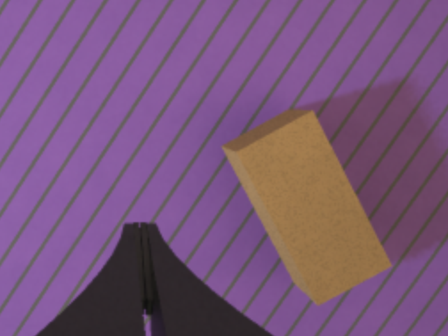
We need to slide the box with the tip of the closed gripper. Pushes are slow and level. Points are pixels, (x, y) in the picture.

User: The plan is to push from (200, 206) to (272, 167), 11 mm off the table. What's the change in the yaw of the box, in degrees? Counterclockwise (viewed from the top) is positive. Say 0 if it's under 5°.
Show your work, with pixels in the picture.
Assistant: In the picture, it goes mostly right.
The center of mass is at (302, 203).
The push's line passes above the center of mass.
Pushing right, above the center of mass, turns it clockwise.
Answer: -23
